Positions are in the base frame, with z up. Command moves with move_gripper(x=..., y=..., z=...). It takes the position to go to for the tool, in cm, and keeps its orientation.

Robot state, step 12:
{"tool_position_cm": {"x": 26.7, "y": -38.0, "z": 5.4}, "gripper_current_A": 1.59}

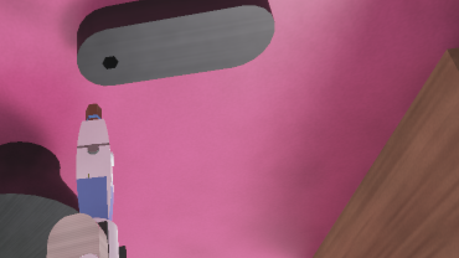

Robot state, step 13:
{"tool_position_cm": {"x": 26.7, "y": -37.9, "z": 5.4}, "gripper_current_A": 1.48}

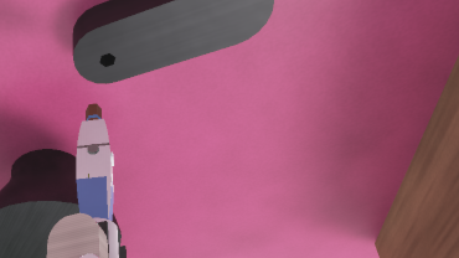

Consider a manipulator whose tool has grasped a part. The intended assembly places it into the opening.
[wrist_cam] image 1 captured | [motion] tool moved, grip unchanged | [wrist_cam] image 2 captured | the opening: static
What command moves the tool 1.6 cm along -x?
move_gripper(x=25.1, y=-37.9, z=5.4)
